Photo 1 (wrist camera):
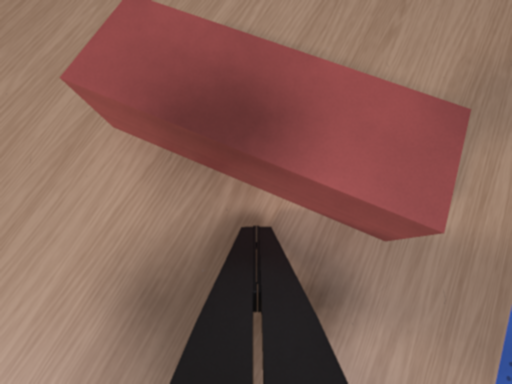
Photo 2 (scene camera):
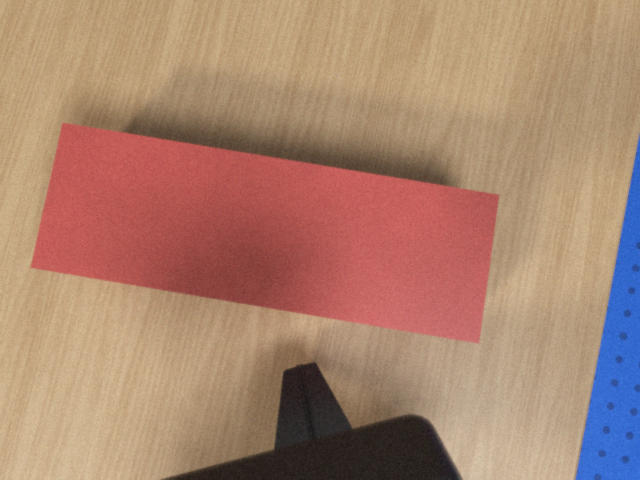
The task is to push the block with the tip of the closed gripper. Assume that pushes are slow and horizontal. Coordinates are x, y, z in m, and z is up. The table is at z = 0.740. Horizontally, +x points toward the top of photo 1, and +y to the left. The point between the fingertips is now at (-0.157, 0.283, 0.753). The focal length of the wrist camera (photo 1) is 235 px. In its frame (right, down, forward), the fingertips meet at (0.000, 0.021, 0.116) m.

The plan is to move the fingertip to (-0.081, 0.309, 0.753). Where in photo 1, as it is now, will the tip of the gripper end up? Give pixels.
(212, 103)

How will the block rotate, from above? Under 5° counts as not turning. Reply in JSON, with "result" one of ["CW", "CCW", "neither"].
{"result": "CW"}

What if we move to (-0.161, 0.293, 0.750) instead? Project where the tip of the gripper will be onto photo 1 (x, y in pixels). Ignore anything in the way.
(235, 244)
